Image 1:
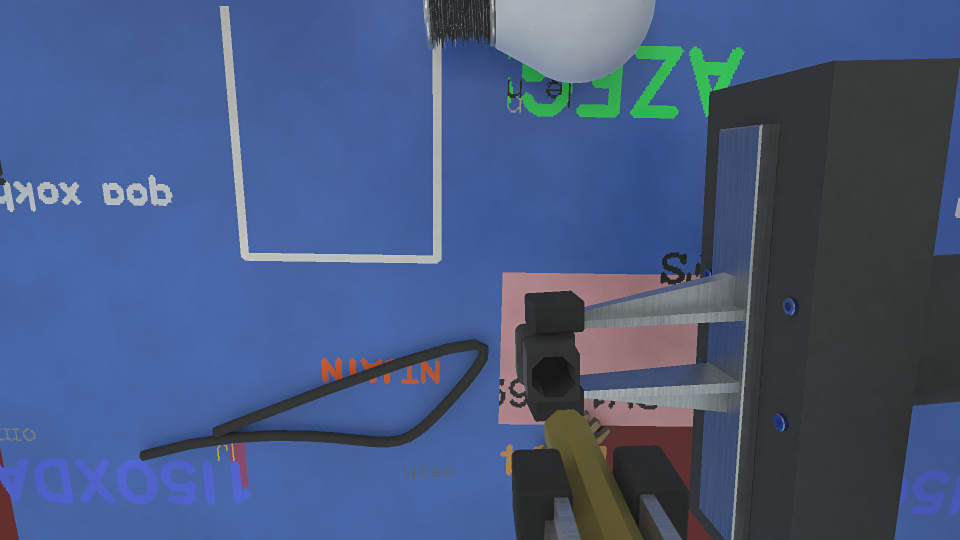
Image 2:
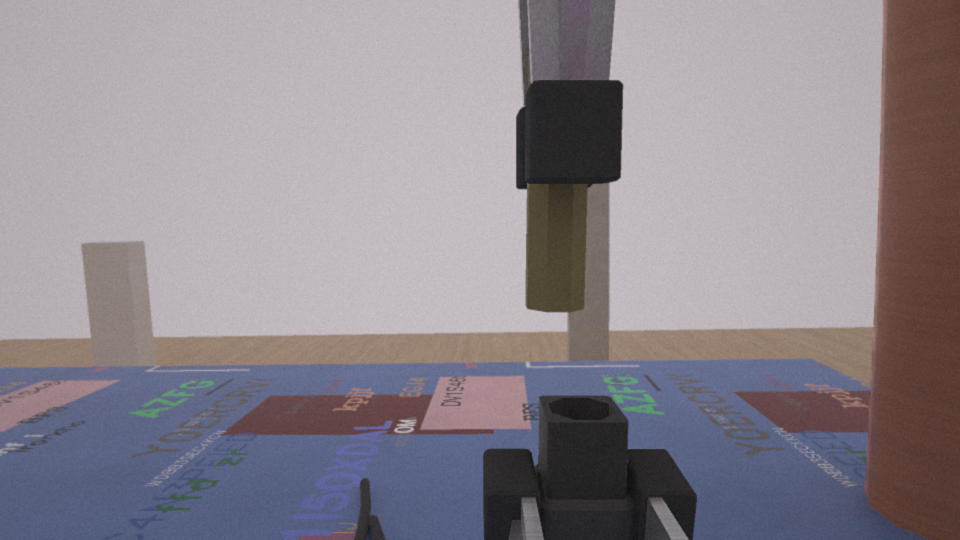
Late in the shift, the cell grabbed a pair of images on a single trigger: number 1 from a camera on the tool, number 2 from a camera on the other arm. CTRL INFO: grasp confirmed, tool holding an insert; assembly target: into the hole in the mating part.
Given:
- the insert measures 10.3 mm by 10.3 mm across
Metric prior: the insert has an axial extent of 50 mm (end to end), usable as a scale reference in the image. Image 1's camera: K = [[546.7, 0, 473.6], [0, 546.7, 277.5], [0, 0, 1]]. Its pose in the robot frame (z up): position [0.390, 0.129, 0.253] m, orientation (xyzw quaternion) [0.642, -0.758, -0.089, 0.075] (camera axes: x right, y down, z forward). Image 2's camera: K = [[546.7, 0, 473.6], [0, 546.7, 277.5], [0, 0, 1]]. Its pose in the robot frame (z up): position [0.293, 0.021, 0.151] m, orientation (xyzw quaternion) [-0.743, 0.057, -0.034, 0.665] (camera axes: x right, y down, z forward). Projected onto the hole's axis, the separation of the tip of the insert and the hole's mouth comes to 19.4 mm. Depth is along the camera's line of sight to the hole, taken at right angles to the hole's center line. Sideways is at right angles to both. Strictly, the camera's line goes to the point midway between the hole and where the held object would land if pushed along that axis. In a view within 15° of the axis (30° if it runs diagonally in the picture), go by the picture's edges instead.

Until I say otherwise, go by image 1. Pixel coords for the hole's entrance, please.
(553, 377)
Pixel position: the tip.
(565, 429)
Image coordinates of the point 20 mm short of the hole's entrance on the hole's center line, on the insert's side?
(565, 409)
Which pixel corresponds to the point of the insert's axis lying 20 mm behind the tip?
(583, 475)
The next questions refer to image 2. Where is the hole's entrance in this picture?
(581, 408)
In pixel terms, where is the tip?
(554, 307)
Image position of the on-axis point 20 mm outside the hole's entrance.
(583, 304)
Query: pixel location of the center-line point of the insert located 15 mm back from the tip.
(555, 225)
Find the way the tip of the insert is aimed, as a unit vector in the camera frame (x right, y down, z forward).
[0.00, 0.99, 0.13]
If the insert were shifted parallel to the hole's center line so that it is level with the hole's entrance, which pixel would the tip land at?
(552, 408)
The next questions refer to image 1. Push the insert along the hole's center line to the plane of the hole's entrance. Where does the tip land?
(554, 396)
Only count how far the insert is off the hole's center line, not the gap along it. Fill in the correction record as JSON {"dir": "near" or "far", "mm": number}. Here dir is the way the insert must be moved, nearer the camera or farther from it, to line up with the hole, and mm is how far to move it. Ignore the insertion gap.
{"dir": "near", "mm": 5.3}
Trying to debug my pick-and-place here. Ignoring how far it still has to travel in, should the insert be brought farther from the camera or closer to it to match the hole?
Closer
